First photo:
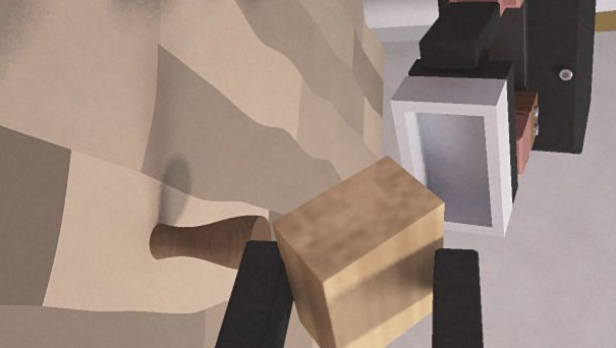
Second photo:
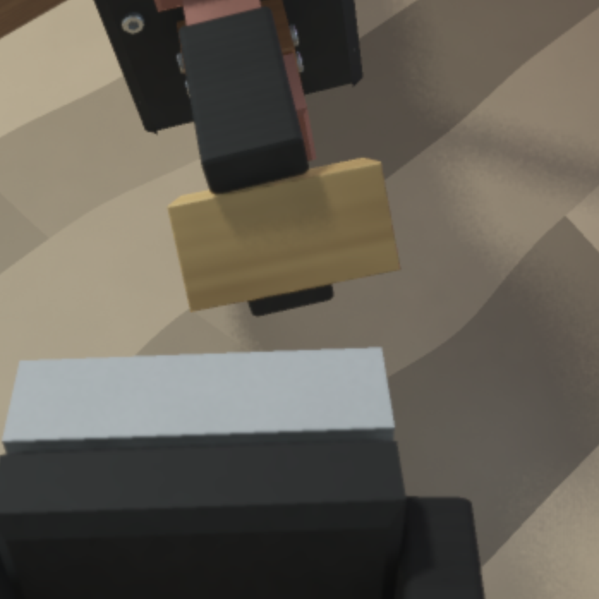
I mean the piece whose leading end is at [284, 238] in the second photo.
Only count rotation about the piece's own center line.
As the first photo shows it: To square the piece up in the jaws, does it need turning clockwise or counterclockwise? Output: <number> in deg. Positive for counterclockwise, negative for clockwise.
-2.5

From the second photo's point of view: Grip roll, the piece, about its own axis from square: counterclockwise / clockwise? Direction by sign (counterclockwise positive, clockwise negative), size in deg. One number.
-2.5

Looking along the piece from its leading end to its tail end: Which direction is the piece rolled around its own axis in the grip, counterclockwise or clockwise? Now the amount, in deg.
2.5° clockwise

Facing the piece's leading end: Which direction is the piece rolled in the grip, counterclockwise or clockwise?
Clockwise

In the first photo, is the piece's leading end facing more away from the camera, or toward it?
Away

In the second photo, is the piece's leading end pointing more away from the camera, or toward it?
Toward
